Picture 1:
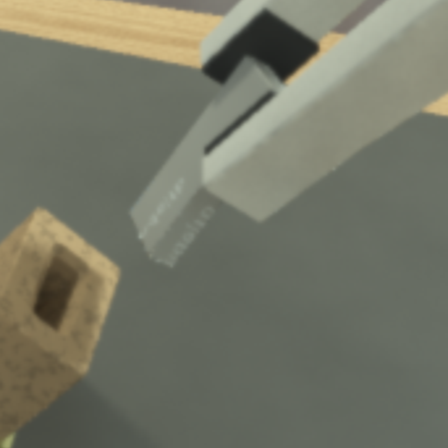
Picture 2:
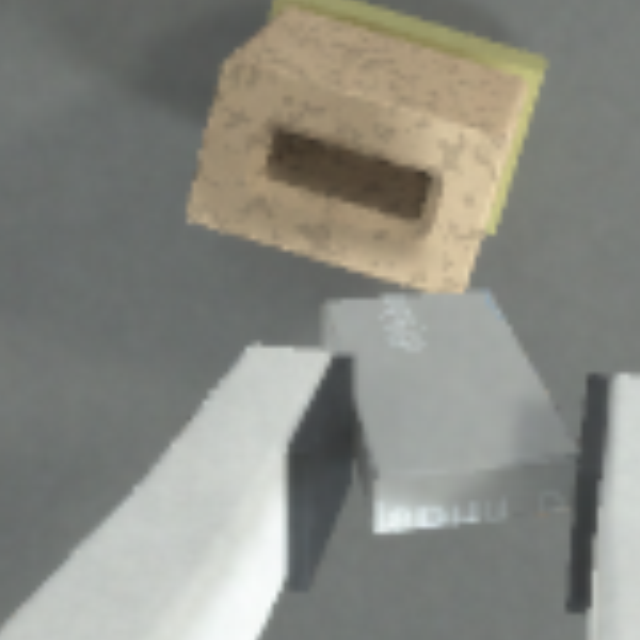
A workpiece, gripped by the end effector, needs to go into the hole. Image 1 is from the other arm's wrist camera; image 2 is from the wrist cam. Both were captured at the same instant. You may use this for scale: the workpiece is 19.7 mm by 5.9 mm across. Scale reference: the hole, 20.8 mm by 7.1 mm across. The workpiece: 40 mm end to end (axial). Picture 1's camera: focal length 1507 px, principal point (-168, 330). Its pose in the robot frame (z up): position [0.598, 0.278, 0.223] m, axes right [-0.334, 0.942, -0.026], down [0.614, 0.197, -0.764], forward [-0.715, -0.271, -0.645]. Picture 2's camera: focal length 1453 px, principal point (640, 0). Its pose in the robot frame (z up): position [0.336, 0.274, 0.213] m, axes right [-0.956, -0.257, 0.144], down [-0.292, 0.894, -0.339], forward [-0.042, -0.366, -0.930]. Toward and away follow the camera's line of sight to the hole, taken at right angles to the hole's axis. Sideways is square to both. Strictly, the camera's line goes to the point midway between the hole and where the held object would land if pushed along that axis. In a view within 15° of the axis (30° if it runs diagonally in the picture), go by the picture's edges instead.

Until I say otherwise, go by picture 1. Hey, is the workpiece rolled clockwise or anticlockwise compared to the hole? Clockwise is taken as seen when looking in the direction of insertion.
anticlockwise
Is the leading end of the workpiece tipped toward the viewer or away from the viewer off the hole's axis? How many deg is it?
16° toward
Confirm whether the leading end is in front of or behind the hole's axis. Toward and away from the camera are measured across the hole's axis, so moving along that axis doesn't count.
behind
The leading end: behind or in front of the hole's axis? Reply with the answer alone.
behind
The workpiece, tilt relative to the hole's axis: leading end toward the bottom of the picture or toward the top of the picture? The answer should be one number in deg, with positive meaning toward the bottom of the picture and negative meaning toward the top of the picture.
12
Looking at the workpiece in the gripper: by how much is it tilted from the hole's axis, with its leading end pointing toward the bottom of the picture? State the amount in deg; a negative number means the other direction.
12
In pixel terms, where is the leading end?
(148, 240)
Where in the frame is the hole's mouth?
(61, 288)
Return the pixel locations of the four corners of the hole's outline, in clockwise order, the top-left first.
(59, 248), (85, 268), (63, 329), (36, 308)
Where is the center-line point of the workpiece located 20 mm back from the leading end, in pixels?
(208, 162)
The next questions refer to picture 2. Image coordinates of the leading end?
(407, 317)
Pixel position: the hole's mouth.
(344, 181)
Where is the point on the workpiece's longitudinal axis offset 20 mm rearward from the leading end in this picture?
(439, 394)
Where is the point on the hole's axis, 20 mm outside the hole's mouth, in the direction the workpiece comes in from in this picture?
(304, 242)
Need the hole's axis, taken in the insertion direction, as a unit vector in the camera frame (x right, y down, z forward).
[0.03, -0.23, 0.97]
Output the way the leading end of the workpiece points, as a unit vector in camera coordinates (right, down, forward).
[-0.32, -0.21, 0.93]
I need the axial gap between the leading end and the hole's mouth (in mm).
13.5
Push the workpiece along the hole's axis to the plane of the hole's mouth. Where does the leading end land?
(426, 271)
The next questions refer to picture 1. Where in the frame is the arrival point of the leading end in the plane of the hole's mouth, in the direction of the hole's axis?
(106, 275)
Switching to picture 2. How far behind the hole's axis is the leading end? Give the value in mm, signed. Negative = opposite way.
6.0
